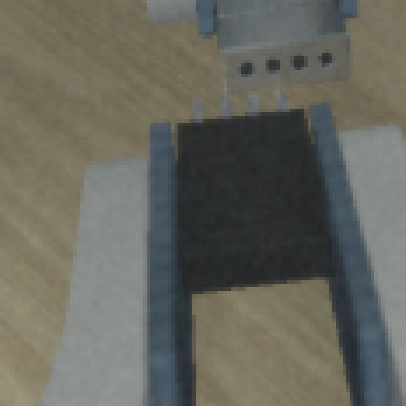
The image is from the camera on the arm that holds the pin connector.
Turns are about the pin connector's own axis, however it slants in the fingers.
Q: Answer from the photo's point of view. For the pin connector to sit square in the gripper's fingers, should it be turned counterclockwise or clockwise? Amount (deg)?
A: 0°

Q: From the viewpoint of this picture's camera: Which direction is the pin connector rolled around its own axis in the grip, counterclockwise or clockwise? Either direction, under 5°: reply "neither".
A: neither
